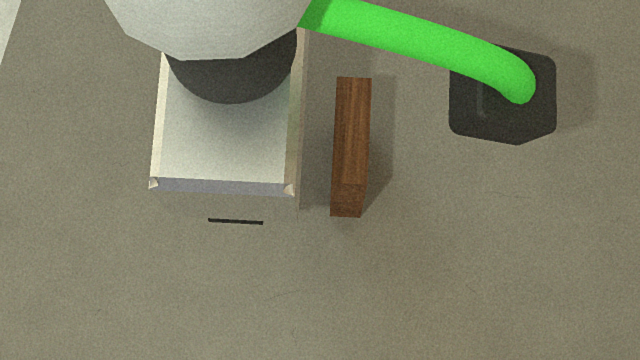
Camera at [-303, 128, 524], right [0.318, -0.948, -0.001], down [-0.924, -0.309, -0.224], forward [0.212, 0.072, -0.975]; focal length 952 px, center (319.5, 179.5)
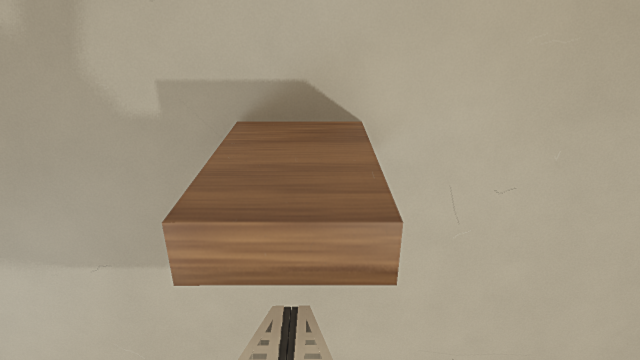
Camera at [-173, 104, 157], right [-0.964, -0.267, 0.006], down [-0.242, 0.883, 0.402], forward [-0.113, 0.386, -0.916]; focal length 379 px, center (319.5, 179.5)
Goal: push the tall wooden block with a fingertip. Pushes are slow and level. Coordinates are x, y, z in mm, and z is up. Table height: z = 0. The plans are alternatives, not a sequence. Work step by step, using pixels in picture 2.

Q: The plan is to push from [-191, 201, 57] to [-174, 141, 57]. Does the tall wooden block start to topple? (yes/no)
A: Center of mass: [294, 180]
Path: [291, 324] to [285, 155]
The push is 57 mm up, and the edge of the base is 9 mm past the center of mass.
Tipping takes table friction over about 0.2, and most tables have more.
Answer: yes

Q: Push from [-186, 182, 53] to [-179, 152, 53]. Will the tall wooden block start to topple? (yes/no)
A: Center of mass: [294, 180]
Path: [293, 269] to [293, 185]
The push is 53 mm up, and the edge of the base is 9 mm past the center of mass.
Tipping takes table friction over about 0.2, and most tables have more.
Answer: yes
